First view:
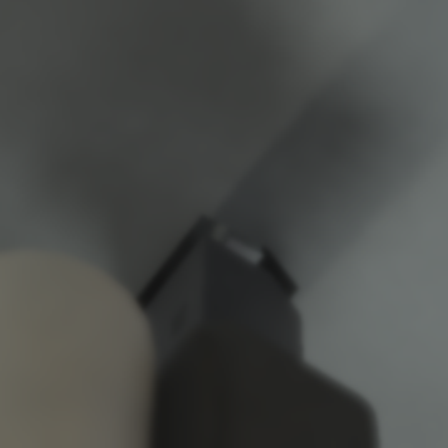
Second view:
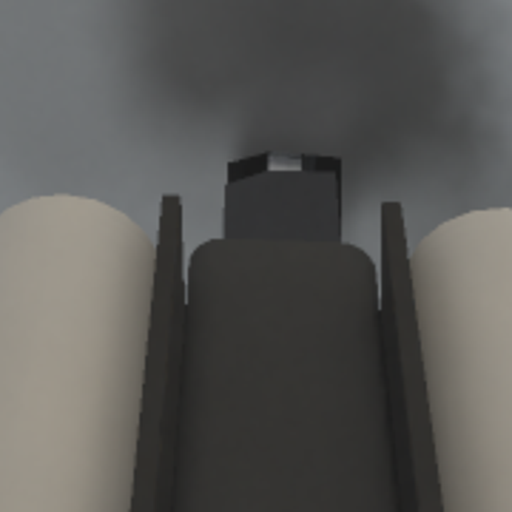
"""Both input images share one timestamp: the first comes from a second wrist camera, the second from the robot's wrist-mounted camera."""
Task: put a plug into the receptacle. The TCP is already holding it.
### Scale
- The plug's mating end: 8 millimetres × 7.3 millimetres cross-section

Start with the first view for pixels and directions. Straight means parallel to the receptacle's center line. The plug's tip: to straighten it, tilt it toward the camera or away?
Toward, by 5°.

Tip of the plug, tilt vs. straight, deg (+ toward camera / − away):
-5°

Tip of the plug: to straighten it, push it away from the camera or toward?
Toward

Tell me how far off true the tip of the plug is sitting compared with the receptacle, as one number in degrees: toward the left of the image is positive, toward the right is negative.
-5°
